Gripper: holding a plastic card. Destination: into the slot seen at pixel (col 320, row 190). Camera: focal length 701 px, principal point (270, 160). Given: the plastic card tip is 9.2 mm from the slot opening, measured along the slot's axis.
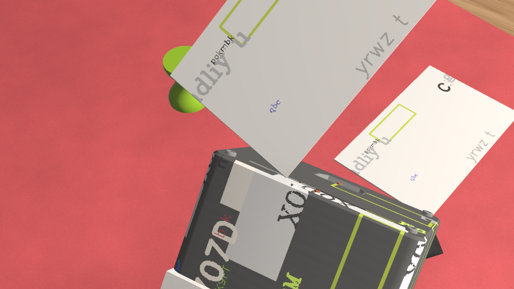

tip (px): (227, 126)
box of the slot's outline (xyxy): [250, 161, 393, 222]
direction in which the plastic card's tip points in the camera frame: [-0.62, 0.75, 0.22]
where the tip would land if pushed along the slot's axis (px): (218, 151)
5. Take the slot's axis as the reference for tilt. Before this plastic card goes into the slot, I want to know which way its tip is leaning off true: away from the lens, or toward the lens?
Away from the lens
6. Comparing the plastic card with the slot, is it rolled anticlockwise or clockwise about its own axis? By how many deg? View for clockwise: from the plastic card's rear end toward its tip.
6° anticlockwise
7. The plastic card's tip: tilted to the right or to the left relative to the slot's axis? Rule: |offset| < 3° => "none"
left
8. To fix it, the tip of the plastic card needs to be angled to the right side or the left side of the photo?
It needs to be angled to the right side.
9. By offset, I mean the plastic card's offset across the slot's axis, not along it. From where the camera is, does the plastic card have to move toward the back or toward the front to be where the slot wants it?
front
